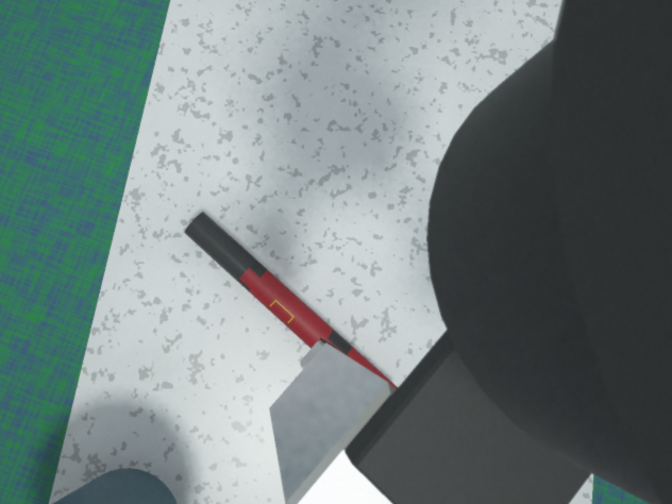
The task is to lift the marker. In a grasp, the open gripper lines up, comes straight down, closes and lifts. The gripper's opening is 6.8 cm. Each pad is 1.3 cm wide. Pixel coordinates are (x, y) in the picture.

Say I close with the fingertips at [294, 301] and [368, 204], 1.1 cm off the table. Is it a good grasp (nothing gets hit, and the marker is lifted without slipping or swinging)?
No.
